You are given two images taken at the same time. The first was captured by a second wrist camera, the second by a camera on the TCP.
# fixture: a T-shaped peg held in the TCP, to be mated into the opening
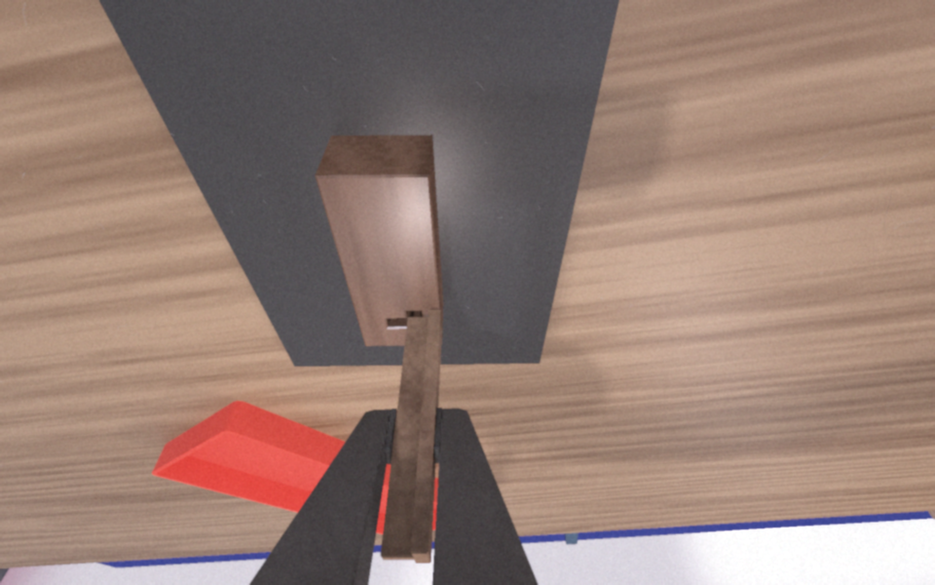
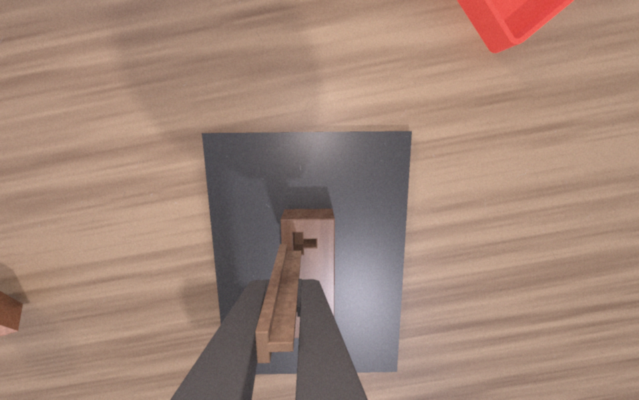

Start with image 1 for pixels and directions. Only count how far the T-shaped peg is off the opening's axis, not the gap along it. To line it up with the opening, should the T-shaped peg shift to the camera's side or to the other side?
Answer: the other side
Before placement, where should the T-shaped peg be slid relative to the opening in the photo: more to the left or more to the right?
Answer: It should be slid more to the left.
